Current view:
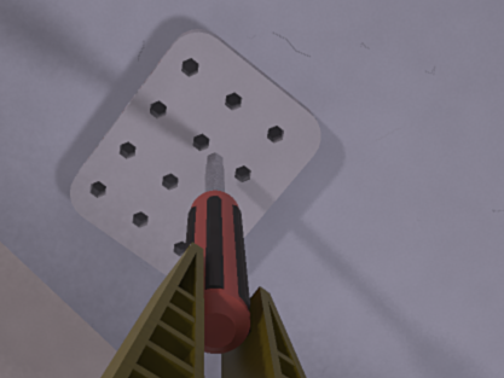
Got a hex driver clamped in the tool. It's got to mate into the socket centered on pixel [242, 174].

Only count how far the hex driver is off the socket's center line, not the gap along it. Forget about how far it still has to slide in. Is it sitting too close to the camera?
Yes
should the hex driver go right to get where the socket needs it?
yes
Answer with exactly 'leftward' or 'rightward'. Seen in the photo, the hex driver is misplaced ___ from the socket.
leftward
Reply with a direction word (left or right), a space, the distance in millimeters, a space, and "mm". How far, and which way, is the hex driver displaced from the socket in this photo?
left 9.4 mm
